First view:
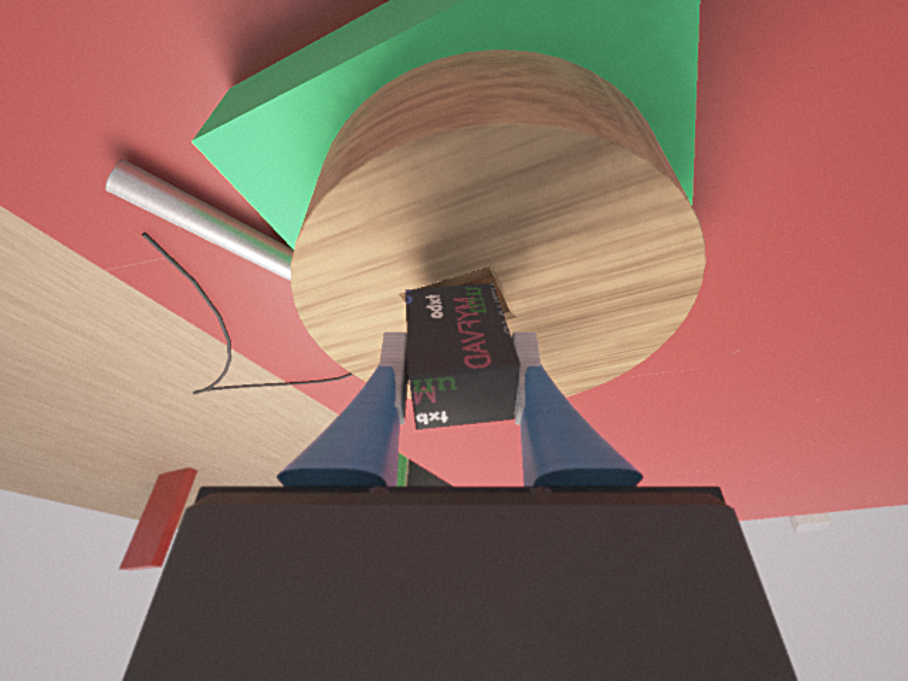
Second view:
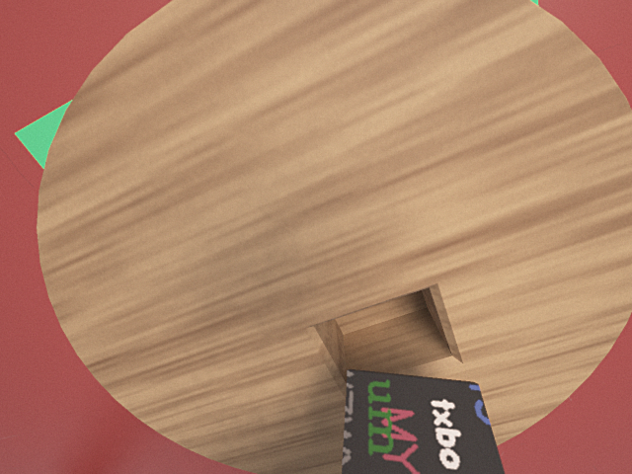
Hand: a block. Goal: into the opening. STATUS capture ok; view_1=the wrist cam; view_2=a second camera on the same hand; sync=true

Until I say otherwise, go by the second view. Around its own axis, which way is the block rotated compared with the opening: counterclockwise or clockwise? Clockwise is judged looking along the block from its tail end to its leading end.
Clockwise
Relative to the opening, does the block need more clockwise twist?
No.
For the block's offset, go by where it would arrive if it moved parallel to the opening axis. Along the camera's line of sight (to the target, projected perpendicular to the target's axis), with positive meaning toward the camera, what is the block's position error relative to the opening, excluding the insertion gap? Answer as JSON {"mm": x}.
{"mm": -8.1}
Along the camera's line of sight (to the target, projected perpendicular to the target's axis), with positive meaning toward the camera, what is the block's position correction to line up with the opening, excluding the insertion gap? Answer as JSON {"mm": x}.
{"mm": 8.1}
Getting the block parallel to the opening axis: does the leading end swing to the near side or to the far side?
Far side
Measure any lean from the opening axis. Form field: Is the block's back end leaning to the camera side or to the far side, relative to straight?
The back end leans 11° to the far side.
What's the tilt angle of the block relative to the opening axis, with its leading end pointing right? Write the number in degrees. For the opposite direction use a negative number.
10
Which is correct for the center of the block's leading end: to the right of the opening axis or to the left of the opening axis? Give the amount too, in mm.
1.2 mm right
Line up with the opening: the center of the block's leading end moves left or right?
Left
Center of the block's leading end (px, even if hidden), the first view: [450, 312]
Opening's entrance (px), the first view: [459, 305]
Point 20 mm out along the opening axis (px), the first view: [459, 348]
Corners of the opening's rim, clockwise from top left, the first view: [405, 295], [489, 270], [511, 315], [435, 335]
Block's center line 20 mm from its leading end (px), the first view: [456, 349]
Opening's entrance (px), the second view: [386, 346]
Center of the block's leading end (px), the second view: [403, 395]
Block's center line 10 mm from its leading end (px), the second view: [408, 439]
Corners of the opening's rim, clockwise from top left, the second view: [313, 331], [431, 291], [455, 361], [348, 391]
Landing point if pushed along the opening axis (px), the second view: [395, 365]
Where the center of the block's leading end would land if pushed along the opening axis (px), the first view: [450, 292]
